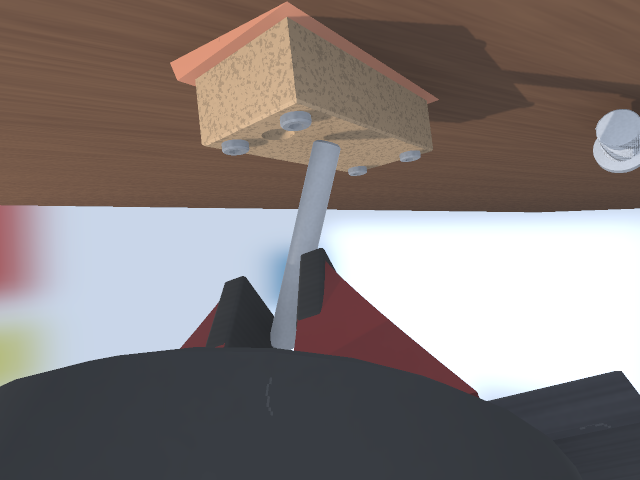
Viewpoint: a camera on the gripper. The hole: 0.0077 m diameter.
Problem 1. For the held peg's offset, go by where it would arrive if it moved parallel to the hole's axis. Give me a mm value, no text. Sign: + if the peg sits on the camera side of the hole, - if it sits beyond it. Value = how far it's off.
-5
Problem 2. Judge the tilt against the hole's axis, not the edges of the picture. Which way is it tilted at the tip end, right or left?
right
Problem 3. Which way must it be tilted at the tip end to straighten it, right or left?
left
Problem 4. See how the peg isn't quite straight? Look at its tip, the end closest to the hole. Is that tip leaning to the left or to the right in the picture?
Right
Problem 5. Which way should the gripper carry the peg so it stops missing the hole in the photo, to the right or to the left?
It should carry it to the left.
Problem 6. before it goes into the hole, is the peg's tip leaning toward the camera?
yes
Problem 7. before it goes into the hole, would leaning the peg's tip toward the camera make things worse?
yes
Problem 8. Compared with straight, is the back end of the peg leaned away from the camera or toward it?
Away from the camera
